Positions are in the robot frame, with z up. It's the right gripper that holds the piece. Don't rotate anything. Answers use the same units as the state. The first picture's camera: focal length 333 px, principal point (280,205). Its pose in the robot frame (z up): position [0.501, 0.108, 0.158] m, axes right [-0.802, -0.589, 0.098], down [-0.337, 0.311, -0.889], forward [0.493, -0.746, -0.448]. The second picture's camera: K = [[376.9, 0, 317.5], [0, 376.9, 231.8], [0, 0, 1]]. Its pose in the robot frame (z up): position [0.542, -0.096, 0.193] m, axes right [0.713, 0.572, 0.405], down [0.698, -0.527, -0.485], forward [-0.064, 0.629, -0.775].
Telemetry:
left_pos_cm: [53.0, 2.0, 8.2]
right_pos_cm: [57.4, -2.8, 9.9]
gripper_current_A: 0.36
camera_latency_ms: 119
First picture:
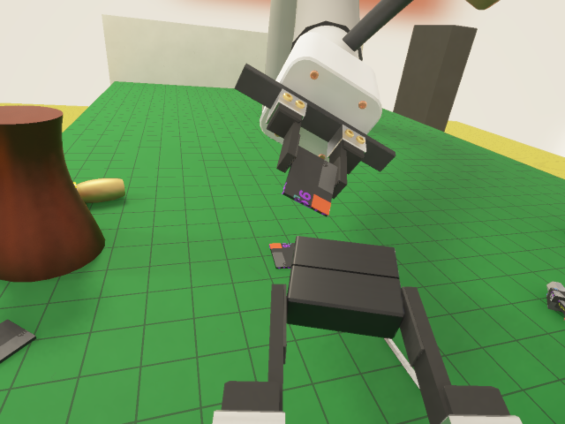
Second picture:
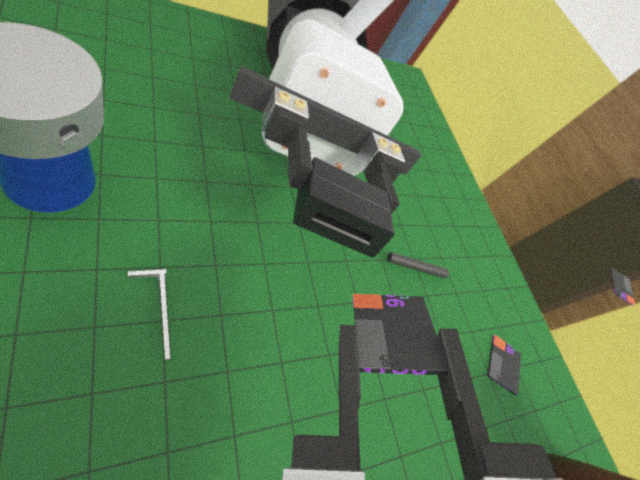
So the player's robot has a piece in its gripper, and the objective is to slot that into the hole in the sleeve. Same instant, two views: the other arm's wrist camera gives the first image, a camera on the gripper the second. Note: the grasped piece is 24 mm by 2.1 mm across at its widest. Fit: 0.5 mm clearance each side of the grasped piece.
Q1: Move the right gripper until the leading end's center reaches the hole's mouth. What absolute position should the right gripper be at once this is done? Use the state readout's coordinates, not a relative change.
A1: [54.7, -1.3, 9.2]
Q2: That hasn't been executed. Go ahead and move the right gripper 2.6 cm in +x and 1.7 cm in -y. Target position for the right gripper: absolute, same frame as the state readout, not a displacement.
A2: [60.0, -4.5, 9.9]
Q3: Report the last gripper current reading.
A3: 0.36 A
